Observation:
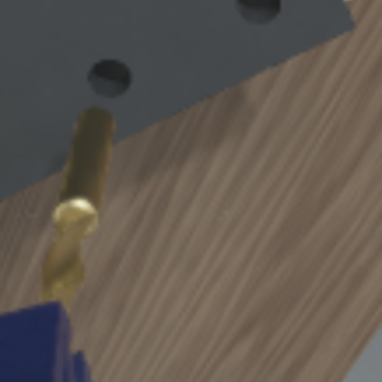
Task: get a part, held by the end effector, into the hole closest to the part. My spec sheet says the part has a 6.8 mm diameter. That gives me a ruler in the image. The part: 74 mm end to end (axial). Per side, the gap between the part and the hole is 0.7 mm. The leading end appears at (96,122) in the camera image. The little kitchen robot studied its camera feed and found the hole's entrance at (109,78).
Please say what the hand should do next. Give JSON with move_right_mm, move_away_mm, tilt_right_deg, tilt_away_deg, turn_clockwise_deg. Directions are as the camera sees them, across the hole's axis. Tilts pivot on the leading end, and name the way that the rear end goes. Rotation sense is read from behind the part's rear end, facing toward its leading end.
{"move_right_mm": 1.9, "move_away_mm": 0.4, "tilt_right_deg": 3, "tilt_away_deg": 1, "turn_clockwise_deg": 0}
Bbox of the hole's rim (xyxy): [88, 59, 131, 97]
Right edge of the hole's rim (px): (131,80)
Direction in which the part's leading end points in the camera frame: [0.10, -0.63, 0.77]
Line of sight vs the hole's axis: 26°
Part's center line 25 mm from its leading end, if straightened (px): (90,198)
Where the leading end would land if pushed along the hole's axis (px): (100,76)
